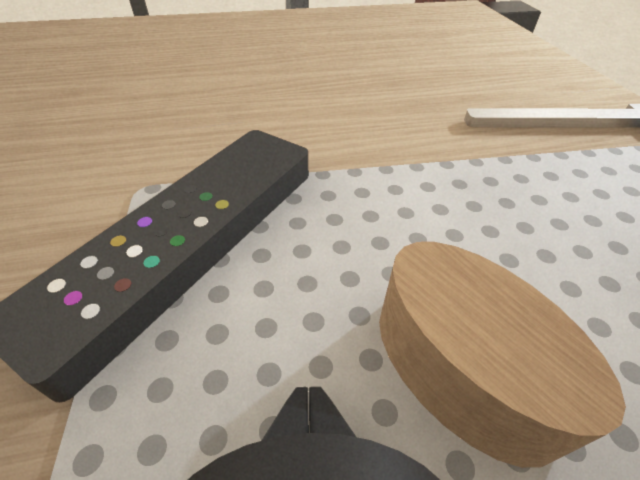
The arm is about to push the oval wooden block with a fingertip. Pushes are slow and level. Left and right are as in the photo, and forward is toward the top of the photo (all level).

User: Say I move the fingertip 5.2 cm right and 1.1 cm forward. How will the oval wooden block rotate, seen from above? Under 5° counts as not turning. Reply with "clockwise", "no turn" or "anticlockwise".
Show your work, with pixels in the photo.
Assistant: The push goes from [308, 393] to [435, 366].
In the photo, it goes mostly right.
The center of mass is at [475, 346]. Projected to the push's height, it's at [465, 360].
The push's line passes through the center of mass.
Pushing right, through the center of mass, slides it with almost no turn.
Answer: no turn

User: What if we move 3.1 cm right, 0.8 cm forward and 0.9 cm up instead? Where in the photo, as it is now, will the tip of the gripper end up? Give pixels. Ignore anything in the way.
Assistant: [387, 365]

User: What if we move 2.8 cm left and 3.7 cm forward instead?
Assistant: [248, 310]

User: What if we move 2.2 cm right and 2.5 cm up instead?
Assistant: [372, 367]

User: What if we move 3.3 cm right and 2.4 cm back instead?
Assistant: [401, 462]

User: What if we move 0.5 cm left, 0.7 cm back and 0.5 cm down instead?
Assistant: [295, 415]
